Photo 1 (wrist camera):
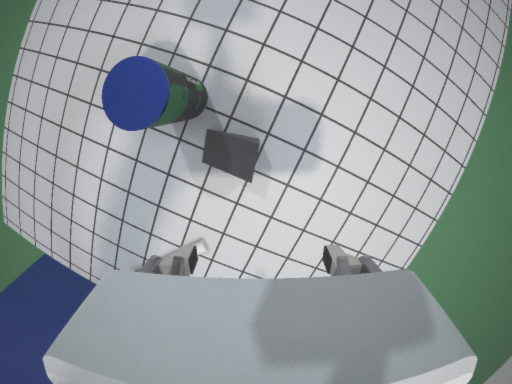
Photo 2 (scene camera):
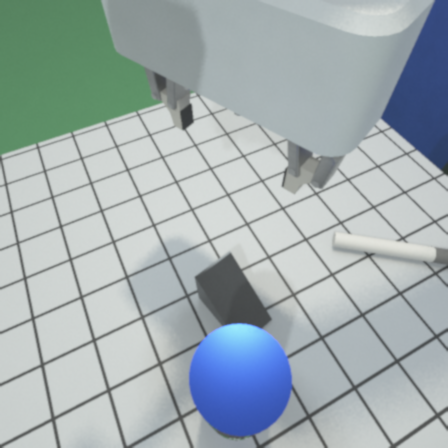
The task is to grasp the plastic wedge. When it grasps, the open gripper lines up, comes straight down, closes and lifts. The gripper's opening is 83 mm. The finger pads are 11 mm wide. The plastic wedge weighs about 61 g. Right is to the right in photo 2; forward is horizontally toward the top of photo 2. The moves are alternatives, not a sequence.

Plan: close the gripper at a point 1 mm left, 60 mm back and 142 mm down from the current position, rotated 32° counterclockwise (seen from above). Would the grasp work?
No.

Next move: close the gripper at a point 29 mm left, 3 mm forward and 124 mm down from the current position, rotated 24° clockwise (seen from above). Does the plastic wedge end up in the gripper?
No.

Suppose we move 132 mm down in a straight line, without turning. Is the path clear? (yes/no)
yes
